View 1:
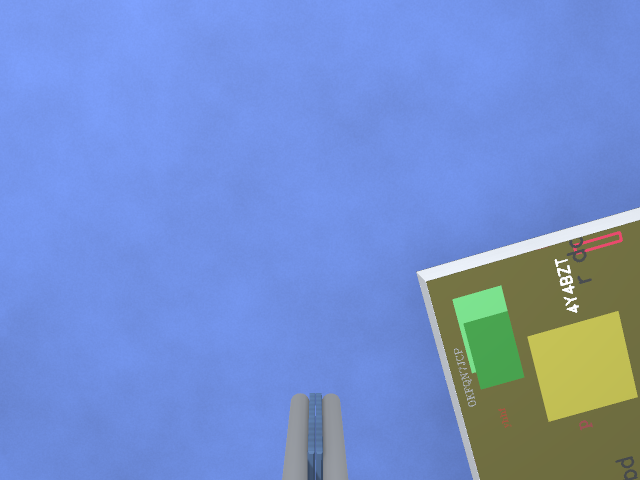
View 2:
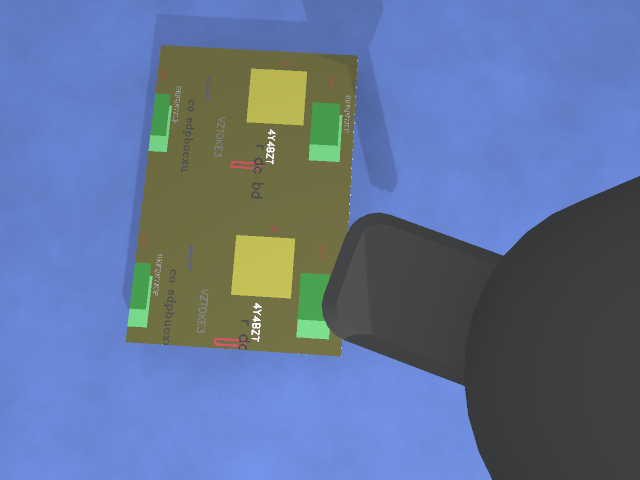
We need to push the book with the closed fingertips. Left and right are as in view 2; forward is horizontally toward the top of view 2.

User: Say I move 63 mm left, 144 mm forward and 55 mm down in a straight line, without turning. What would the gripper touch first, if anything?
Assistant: The book
